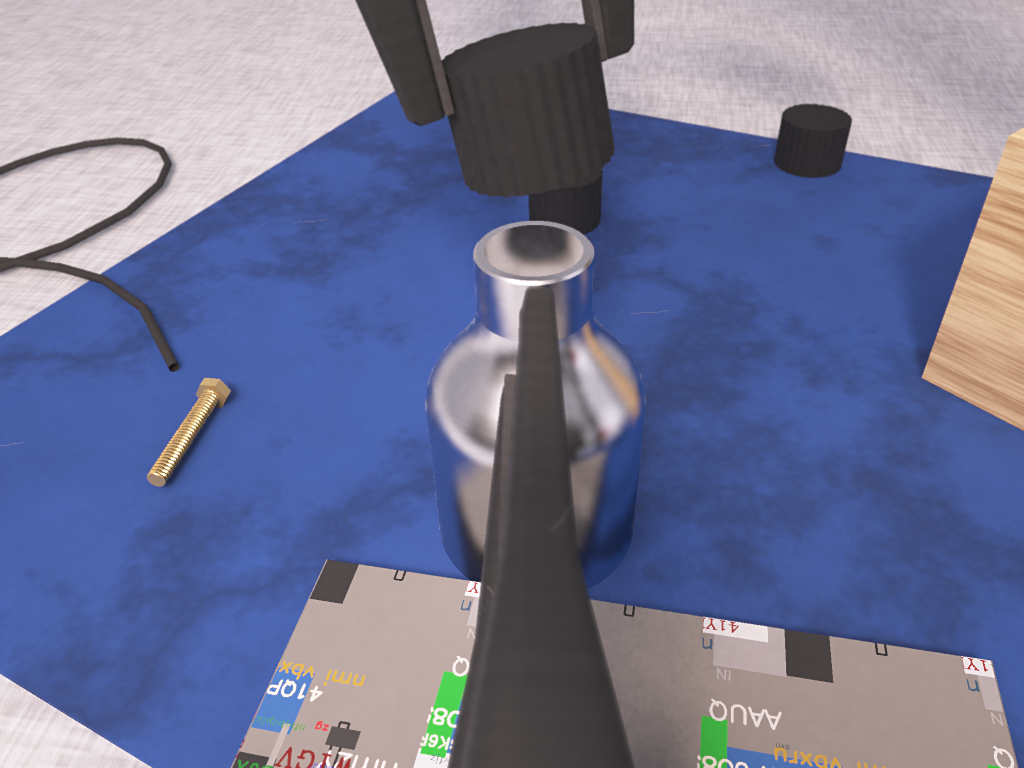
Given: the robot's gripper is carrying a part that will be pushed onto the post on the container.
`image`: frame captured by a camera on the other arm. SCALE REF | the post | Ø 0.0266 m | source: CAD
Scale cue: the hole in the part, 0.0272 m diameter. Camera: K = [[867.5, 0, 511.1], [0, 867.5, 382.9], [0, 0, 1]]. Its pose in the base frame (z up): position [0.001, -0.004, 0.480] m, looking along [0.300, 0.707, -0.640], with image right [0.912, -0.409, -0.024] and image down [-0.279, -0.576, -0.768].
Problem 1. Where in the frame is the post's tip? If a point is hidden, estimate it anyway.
[533, 249]

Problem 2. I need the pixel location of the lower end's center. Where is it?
[538, 163]

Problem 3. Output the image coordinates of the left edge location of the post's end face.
[475, 250]

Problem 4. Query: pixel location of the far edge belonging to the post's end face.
[533, 220]

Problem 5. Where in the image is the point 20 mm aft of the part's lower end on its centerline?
[518, 65]

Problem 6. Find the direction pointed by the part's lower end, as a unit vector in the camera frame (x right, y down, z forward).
[0.21, 0.80, 0.55]

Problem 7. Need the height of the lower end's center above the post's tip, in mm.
20.3 mm

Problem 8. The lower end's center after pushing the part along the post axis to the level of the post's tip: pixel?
[539, 249]

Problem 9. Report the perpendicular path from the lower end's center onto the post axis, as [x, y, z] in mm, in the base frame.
[-1.1, 0.6, 0.0]

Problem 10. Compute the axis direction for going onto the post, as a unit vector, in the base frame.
[0.00, 0.00, -1.00]

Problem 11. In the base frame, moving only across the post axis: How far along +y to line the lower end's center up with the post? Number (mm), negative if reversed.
0.6

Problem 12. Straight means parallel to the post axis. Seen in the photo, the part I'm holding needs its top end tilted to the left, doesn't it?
No

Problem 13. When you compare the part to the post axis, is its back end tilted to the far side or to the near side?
far side

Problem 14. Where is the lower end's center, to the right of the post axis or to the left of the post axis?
right

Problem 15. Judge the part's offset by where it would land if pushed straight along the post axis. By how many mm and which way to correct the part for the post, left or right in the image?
1.2 mm left
